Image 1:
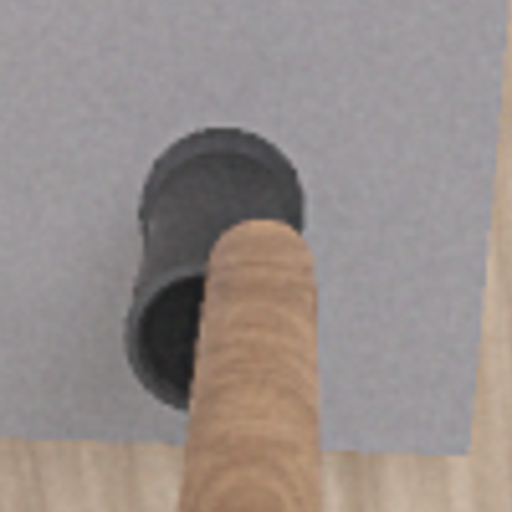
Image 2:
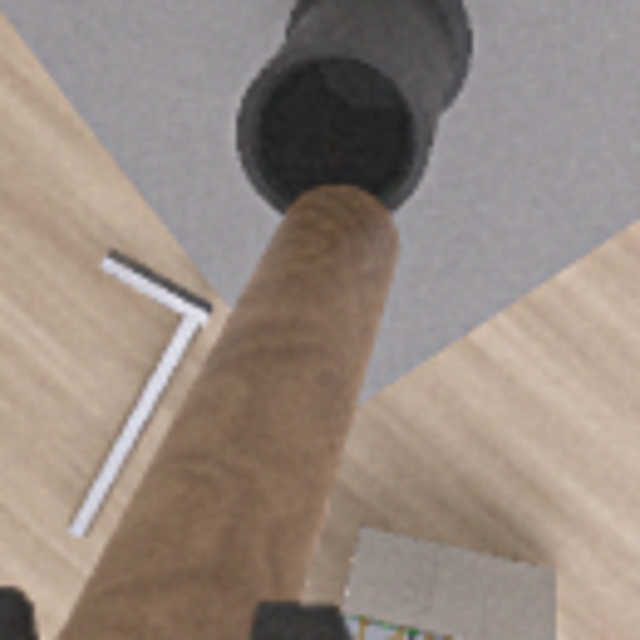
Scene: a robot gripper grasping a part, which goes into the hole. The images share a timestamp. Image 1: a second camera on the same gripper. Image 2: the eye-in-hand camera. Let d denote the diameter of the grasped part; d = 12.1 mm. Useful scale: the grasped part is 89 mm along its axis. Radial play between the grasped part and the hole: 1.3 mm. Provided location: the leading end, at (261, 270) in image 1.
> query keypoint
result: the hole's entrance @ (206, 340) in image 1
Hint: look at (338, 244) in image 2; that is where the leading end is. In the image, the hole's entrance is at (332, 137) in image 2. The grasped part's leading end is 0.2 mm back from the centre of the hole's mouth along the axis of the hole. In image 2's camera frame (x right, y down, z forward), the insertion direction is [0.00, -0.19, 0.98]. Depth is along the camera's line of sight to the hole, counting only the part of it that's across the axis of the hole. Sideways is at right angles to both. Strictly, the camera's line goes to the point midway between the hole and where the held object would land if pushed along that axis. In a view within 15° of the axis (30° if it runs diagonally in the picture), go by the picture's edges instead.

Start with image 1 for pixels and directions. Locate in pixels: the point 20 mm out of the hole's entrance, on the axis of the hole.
(197, 415)
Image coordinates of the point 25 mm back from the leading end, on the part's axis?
(257, 361)
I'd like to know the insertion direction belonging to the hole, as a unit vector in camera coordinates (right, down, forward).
[0.03, -0.49, 0.87]
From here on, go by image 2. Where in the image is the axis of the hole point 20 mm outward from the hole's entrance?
(303, 196)
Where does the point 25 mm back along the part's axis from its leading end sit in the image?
(301, 334)
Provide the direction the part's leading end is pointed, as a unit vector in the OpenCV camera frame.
[0.01, -0.18, 0.98]
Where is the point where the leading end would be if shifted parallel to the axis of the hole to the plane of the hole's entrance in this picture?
(338, 243)
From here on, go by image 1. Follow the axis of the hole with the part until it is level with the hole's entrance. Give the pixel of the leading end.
(261, 269)
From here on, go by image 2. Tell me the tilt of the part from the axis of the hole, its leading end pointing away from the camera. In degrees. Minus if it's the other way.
0
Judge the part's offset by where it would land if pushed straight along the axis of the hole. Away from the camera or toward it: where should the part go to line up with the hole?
Toward it
